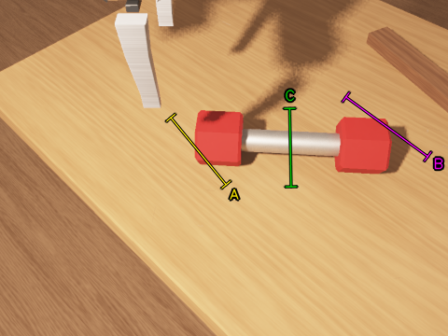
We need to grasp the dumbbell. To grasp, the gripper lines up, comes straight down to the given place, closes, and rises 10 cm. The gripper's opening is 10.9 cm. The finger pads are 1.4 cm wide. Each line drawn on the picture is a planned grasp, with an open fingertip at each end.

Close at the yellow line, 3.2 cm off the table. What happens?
It slips out of the fingers as they lift.
